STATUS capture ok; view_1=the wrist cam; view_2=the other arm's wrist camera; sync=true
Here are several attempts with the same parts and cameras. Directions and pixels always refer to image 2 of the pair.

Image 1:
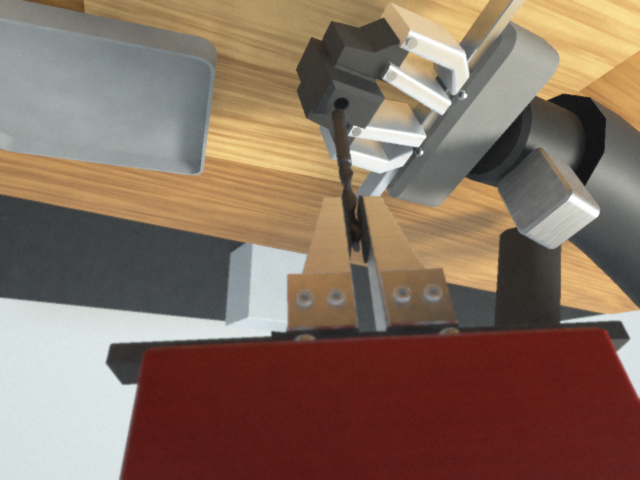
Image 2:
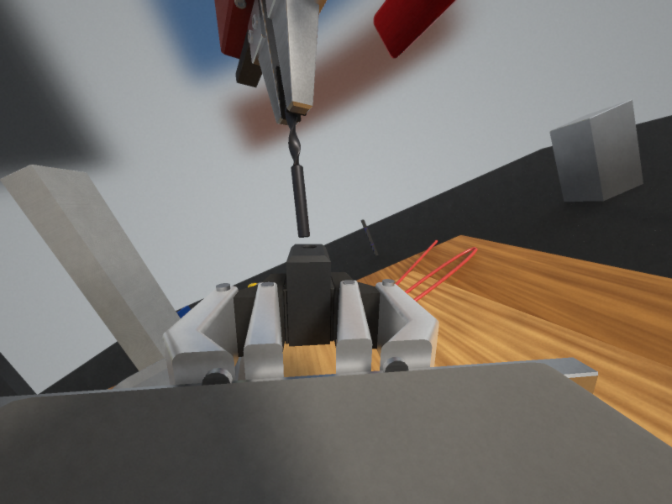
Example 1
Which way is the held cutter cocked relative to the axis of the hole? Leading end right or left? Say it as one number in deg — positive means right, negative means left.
5
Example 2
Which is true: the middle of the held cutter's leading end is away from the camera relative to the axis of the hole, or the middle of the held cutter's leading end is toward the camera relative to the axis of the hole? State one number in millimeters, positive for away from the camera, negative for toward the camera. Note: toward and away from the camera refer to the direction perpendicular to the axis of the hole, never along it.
1.5
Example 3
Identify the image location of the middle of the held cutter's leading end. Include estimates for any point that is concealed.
(304, 237)

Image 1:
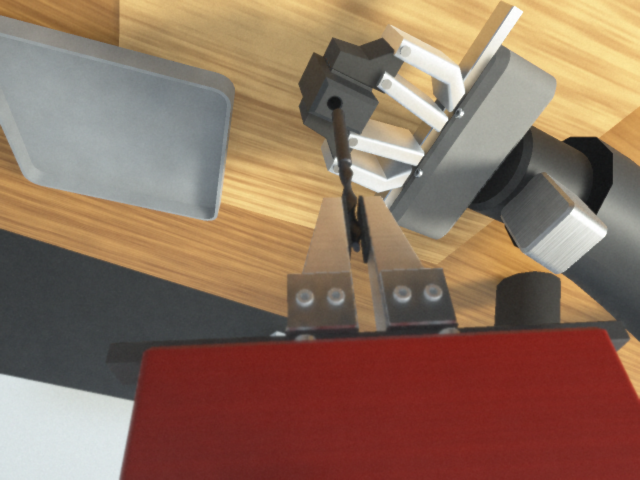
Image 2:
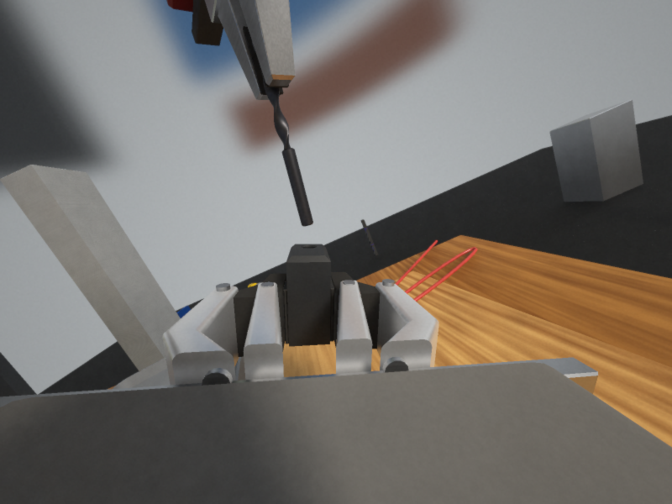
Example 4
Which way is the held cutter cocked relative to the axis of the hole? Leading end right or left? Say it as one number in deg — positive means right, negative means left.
14
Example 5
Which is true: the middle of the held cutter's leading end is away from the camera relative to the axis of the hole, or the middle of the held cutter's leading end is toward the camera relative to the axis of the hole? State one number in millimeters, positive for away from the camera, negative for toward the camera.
0.2
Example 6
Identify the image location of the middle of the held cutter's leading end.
(307, 225)

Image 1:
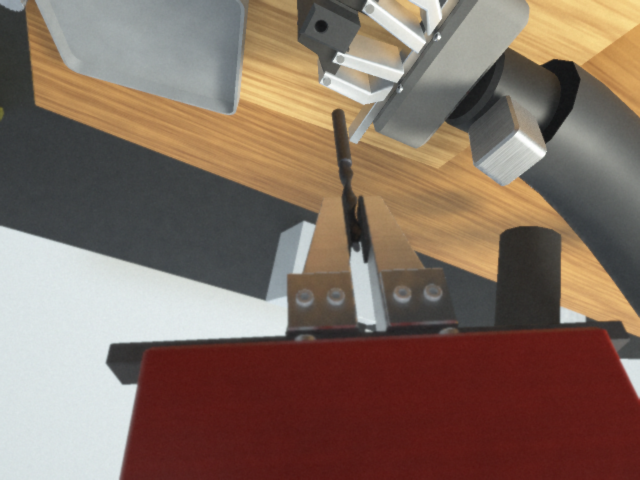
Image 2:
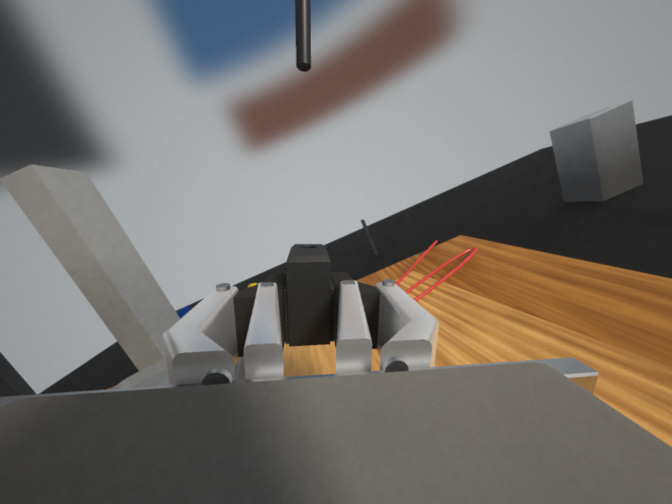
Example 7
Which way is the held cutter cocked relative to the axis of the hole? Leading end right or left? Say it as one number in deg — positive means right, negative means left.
0
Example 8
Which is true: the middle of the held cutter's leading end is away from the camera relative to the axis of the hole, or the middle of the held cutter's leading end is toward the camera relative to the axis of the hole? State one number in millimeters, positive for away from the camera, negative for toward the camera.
-3.8
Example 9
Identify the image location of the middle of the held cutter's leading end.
(303, 68)
